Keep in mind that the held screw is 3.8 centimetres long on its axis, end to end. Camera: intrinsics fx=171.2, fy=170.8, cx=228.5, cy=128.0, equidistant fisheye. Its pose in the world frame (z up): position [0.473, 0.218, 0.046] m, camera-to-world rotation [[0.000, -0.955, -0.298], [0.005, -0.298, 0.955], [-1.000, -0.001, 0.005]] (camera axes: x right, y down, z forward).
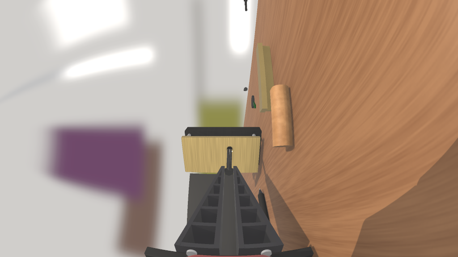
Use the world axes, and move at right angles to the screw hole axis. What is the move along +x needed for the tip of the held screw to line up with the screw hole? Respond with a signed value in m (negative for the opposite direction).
-0.004

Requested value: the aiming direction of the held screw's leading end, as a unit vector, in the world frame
[0.27, 0.96, -0.01]

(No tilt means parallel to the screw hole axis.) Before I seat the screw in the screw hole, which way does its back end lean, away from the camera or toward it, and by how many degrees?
Away from the camera, by 14.8 degrees.

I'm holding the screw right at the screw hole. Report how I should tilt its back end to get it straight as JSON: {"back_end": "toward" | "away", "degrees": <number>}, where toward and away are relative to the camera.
{"back_end": "toward", "degrees": 14.8}

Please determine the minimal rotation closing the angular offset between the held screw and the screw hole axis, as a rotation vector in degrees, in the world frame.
[1, 0, 15]

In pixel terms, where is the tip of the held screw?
(229, 150)

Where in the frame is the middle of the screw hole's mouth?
(229, 149)

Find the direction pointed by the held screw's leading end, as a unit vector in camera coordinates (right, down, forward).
[0.02, -0.54, 0.84]

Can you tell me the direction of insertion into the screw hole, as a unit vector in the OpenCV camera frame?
[0.00, -0.31, 0.95]

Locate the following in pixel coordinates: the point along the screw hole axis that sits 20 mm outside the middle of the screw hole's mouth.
(229, 156)

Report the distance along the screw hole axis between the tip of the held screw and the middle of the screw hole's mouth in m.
Unclear from this far: about 0.007 to 0.031 m. A closer look would settle it.

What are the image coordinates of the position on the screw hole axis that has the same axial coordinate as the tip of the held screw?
(229, 153)

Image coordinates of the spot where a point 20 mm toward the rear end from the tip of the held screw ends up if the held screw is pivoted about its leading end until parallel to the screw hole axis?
(229, 157)

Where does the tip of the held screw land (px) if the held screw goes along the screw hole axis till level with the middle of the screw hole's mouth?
(229, 146)
